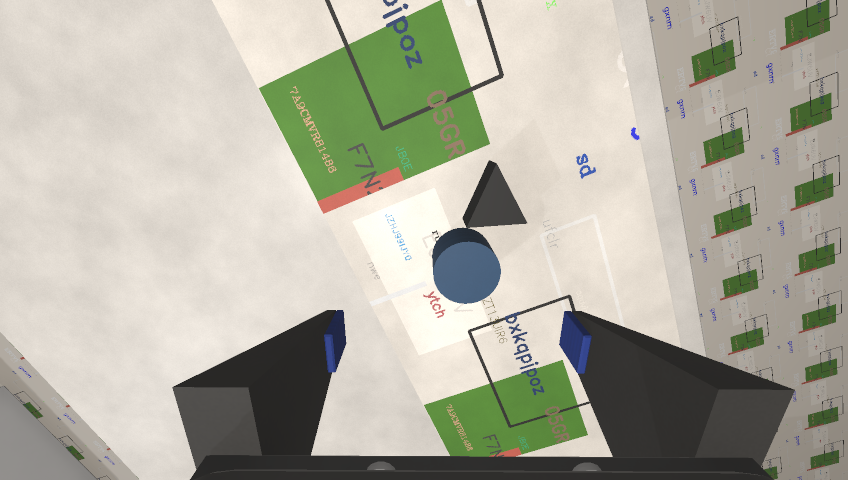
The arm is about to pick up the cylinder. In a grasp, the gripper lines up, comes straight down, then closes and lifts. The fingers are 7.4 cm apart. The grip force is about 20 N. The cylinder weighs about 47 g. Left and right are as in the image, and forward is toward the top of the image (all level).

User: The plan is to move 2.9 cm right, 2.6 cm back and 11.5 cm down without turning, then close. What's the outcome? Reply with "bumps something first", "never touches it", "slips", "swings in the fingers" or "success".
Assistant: success
